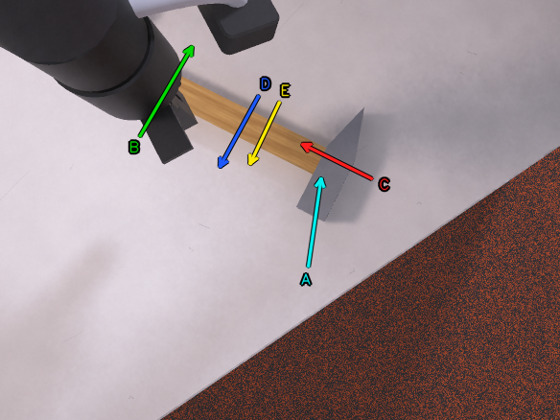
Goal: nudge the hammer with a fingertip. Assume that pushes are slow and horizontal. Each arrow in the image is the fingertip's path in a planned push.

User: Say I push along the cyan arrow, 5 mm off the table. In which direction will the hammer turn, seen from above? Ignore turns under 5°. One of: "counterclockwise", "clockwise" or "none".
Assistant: none
